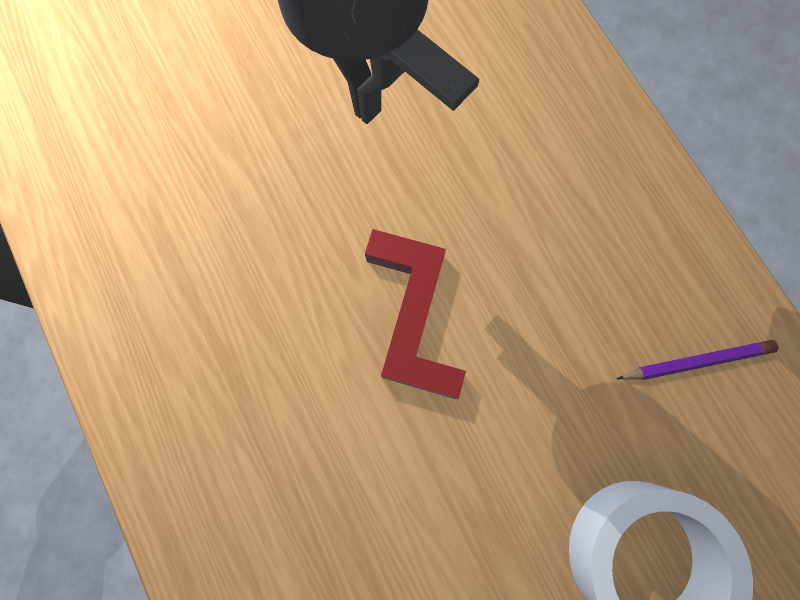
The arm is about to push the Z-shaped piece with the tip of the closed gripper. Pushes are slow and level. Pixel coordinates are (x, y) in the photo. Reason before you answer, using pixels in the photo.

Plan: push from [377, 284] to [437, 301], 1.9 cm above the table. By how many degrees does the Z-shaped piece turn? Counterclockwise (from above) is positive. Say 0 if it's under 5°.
Center of mass: [413, 313]
Looking along the push, its line passes 1.3 cm left of the center of mass.
Pushing on the left turns it clockwise.
Answer: -23
